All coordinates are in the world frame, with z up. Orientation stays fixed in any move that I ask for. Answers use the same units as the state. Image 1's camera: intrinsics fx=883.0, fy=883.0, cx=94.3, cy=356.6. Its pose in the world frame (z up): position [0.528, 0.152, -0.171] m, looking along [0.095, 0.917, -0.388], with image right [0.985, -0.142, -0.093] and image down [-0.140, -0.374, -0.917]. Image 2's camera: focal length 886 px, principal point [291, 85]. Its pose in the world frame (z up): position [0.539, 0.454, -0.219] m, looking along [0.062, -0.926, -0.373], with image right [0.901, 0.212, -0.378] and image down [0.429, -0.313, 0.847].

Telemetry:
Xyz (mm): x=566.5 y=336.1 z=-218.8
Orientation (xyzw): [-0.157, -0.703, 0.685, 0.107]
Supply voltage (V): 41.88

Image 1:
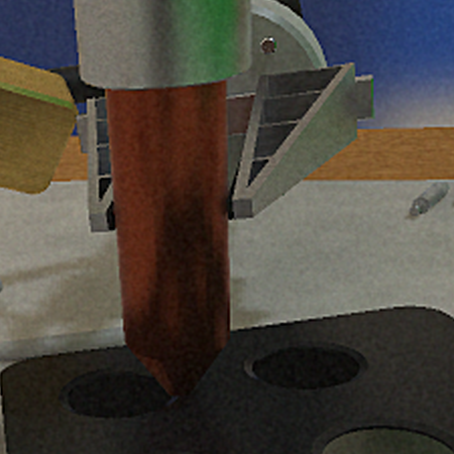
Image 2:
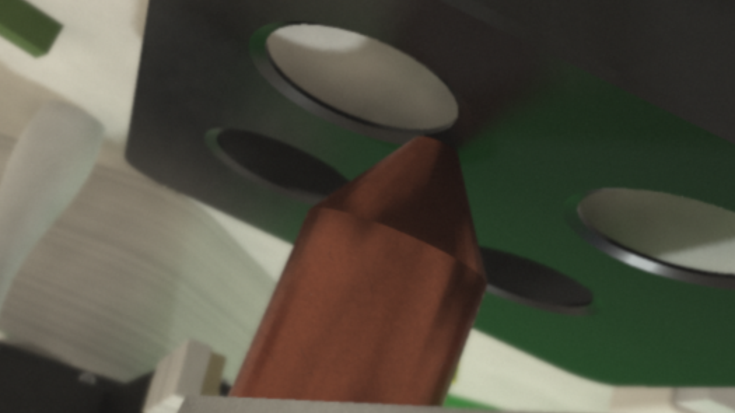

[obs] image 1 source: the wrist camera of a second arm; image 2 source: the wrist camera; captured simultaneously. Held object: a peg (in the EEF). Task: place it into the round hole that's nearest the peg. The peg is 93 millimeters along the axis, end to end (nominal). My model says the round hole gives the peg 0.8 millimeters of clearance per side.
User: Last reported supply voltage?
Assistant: 41.88 V

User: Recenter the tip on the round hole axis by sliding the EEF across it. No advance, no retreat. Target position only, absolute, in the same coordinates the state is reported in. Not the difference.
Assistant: x=552.6 y=341.4 z=-218.8
